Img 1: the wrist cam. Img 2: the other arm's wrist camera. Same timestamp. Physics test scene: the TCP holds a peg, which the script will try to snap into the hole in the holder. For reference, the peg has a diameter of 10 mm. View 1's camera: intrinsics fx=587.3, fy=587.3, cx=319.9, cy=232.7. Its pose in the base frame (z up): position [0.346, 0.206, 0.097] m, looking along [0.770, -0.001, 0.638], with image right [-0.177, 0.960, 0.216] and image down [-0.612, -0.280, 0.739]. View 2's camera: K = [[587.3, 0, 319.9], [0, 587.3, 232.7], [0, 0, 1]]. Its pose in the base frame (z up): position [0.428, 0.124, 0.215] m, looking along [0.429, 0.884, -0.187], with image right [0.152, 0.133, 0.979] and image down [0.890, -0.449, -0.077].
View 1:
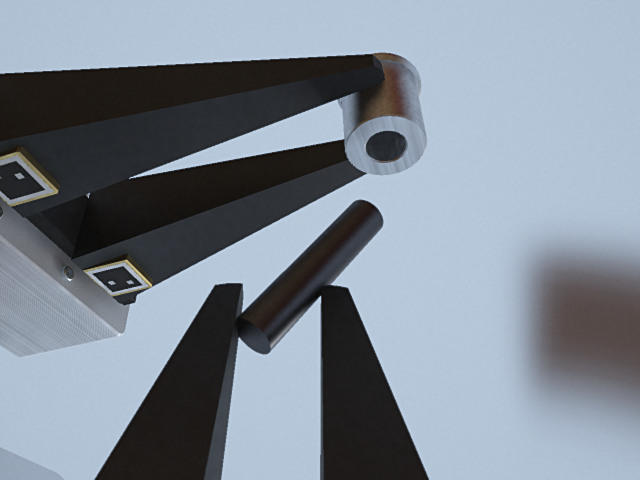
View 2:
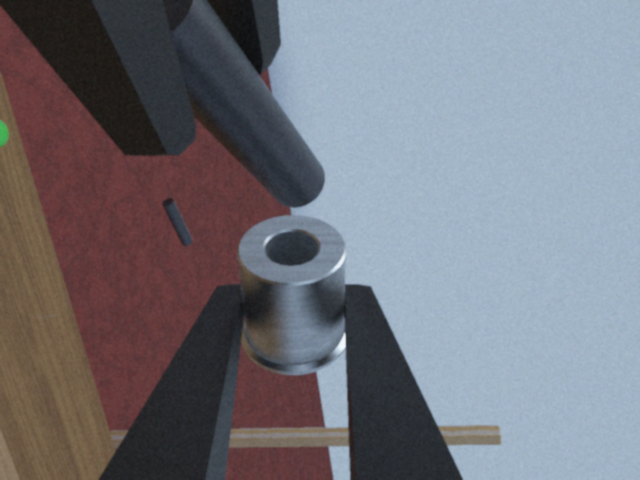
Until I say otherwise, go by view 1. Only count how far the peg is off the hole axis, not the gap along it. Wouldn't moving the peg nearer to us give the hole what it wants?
Yes
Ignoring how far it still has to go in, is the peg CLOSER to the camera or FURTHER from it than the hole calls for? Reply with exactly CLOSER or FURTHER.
FURTHER
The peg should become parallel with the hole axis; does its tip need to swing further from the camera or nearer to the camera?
nearer
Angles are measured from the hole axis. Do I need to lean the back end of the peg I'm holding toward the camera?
No.
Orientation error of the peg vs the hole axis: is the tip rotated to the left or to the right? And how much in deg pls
right, 34°
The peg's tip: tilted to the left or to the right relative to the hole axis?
right
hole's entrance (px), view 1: (386, 147)
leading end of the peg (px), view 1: (366, 216)
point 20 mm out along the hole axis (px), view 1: (393, 201)
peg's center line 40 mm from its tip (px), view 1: (271, 316)
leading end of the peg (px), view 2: (297, 181)
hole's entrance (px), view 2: (291, 246)
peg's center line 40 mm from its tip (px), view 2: (182, 42)
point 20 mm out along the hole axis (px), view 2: (288, 164)
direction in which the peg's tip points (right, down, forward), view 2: [0.29, 0.31, 0.90]
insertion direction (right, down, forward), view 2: [0.00, 0.78, 0.62]
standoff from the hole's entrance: 21 mm
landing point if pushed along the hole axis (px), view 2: (300, 271)
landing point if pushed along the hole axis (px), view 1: (361, 158)
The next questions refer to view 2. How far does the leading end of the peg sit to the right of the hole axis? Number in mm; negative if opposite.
2
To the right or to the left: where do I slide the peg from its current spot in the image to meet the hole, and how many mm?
To the left, 2 mm
